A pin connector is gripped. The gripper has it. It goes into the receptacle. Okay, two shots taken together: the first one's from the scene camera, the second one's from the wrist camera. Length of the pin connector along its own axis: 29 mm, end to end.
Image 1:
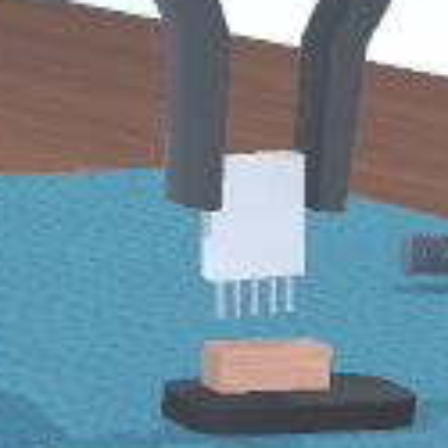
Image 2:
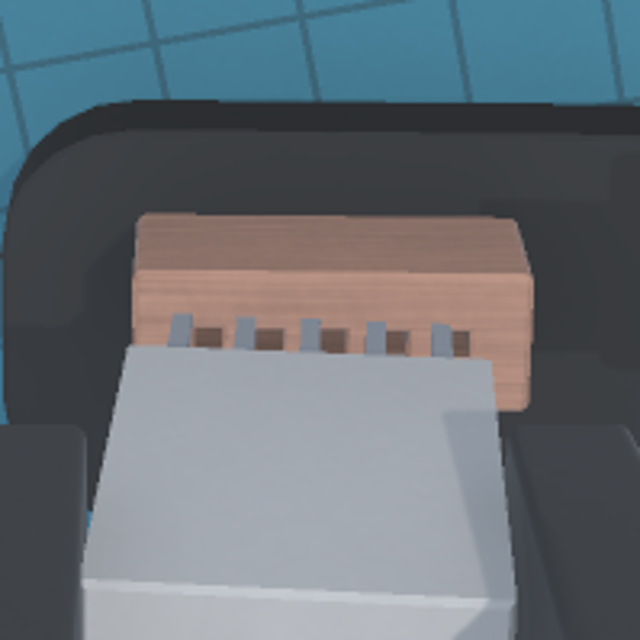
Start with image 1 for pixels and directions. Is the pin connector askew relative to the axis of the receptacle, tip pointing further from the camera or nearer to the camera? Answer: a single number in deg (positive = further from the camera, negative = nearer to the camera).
+1
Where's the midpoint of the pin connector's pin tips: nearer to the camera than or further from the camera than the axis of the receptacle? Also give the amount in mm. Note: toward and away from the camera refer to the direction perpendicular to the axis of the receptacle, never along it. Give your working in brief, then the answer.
Image 1: tip at (254, 315), receptacle at (267, 343)
Image 2: tip at (311, 327), receptacle at (331, 344)
Let g be the gap along the axis, d the offset away from image 1's camera, and s the offset to the right in image 1
s ≈ -2.7 mm
In image 1 it looks 5.0 mm out along the axis: 0.98 g + 0.18 d = 5.0
In image 2 it looks -1.0 mm out along the axis: 0.46 g - 0.76 d + 0.45 s = -1.0
Solving: g = 4.6 mm, d = 2.5 mm
So: further, 2.5 mm
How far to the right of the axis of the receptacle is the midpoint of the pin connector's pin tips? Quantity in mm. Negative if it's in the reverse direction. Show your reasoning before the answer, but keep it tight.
Tip at (254, 315), receptacle at (267, 343)
Gap along the axis ≈ 4.6 mm
Pushed straight in, it lands at (253, 339)
Its miss has a component of 14.4 px to the left
Scale that way ≈ 5.37 px/mm
Offset = 14.4 / 5.37 = 2.7 mm
So: -2.7
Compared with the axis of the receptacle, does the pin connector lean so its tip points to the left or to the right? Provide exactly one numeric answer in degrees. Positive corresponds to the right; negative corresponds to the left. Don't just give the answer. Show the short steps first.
Tip at (254, 315)
20 mm back along its center line: (253, 205)
If it were straight, that would be at (259, 205)
The difference has a component of 6.1 px to the left
At about 5.45 px/mm, that's 6.1 / 5.45 = 1.1 mm
Its tail end leans asin(1.1 / 20) = 3° that way, so its tip points to the right
So: +3
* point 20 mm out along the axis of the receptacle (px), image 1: (272, 233)
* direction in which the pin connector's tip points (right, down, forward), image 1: [0.01, 0.92, 0.39]
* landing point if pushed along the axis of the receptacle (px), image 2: (308, 289)
